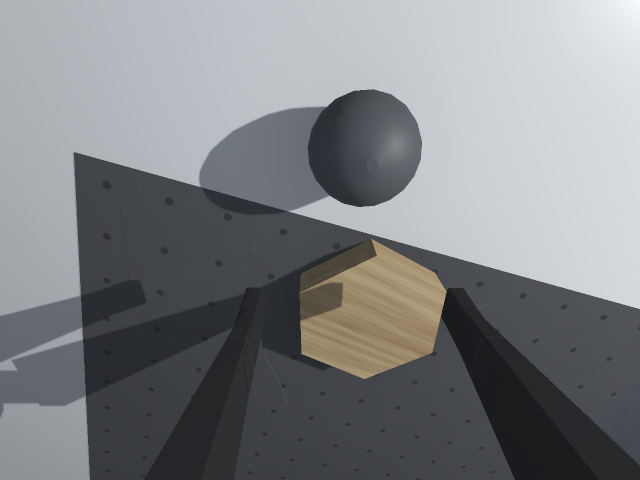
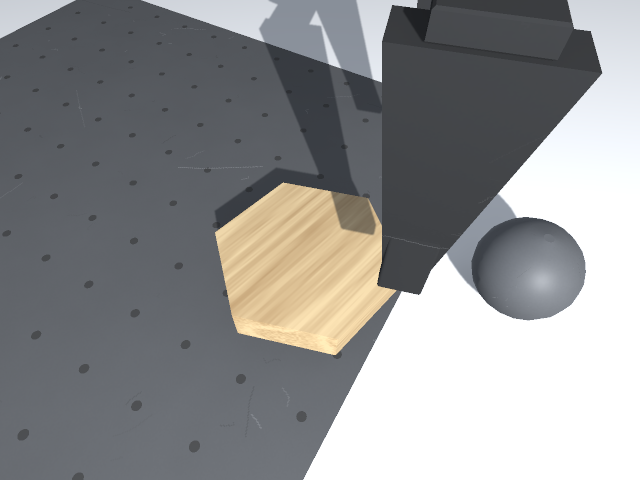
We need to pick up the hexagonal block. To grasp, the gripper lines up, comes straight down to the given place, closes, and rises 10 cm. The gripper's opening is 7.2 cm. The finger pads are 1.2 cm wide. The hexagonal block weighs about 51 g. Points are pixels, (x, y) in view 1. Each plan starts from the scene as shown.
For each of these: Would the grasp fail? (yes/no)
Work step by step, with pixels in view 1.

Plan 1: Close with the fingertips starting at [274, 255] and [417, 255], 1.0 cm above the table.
Way in: clear.
The fingers overlap it by 0.7 cm from their tips.
They meet a corner or a slope.
That's too steep for friction to hold.
Answer: yes

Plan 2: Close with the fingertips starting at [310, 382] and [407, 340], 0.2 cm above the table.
Way in: a finger hits the hexagonal block at [419, 349].
Answer: yes
